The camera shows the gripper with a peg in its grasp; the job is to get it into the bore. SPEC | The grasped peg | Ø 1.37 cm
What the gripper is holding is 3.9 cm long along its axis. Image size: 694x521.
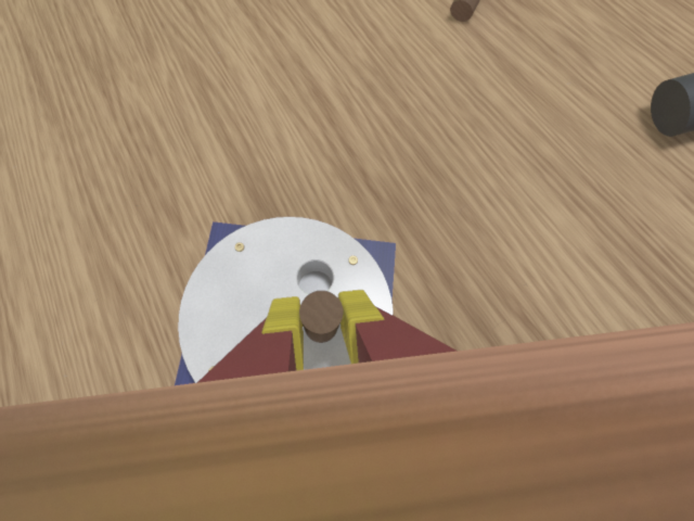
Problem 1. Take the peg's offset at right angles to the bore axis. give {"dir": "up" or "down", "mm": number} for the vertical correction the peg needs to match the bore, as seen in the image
{"dir": "up", "mm": 21.4}

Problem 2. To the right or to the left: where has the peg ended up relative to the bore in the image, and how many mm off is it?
To the right, 2.9 mm

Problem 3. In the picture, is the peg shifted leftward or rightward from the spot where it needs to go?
It's shifted rightward.

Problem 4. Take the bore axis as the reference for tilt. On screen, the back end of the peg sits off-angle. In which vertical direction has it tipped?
Down

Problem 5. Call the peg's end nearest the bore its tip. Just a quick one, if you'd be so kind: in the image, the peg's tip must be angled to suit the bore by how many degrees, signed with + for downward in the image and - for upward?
+5°
